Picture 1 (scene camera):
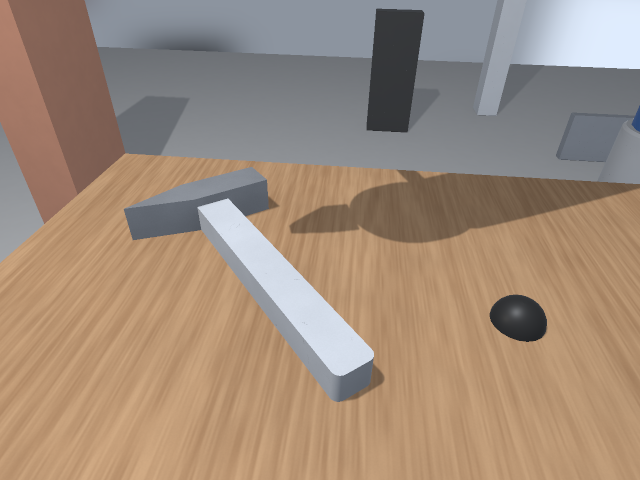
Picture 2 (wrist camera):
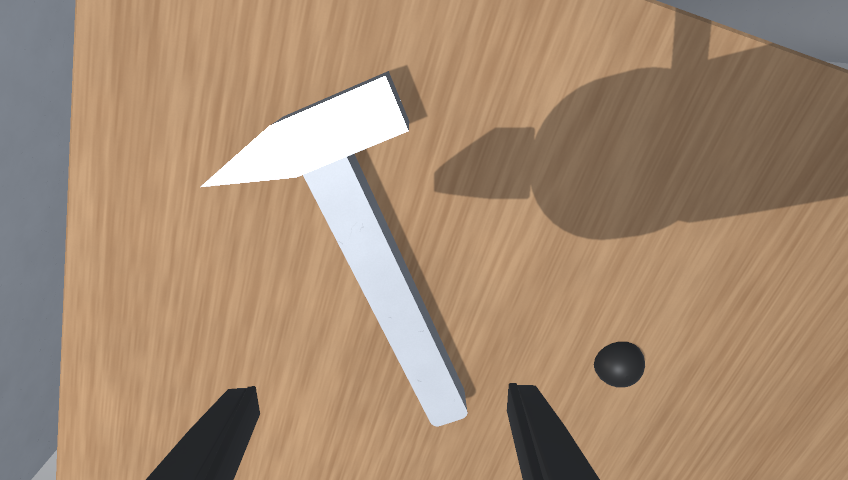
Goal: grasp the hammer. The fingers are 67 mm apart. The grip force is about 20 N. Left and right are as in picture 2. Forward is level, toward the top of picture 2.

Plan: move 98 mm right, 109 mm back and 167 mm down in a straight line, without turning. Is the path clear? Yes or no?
No
